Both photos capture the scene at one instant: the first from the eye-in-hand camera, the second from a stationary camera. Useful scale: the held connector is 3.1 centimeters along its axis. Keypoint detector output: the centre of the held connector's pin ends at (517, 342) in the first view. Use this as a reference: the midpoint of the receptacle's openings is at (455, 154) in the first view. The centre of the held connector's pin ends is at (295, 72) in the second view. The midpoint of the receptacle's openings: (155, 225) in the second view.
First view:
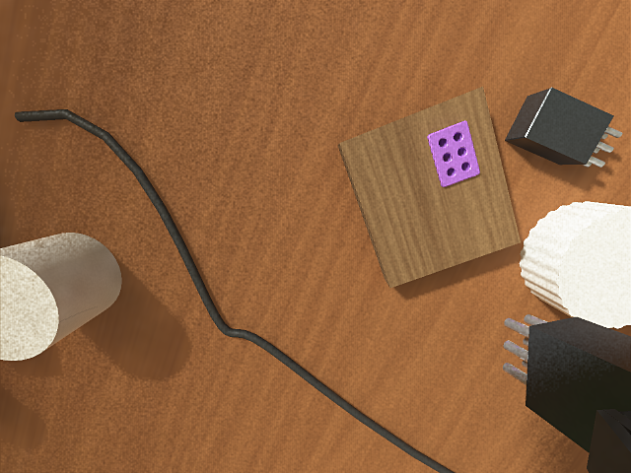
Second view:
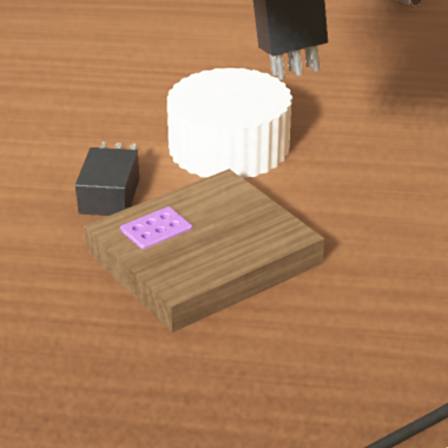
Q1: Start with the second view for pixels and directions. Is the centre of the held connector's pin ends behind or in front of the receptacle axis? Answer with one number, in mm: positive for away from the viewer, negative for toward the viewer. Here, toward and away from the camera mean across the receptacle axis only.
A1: +7.7
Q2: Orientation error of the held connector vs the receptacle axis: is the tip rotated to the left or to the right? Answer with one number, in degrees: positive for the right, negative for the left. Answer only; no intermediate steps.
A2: +8
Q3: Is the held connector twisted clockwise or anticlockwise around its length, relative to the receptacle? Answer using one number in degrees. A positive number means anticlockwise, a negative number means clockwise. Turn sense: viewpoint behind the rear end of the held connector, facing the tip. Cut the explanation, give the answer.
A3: -18
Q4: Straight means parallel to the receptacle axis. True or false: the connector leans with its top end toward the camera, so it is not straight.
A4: False
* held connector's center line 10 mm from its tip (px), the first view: (564, 368)
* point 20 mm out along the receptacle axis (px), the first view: (488, 151)
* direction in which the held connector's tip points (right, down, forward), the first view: [-0.23, -0.13, 0.96]
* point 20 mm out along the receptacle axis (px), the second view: (152, 167)
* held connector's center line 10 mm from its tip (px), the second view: (292, 35)
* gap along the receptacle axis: 44.9 mm
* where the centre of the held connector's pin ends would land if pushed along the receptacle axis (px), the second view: (288, 209)
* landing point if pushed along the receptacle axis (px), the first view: (435, 272)
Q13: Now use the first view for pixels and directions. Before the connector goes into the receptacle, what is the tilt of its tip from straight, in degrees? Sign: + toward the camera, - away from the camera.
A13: +11°
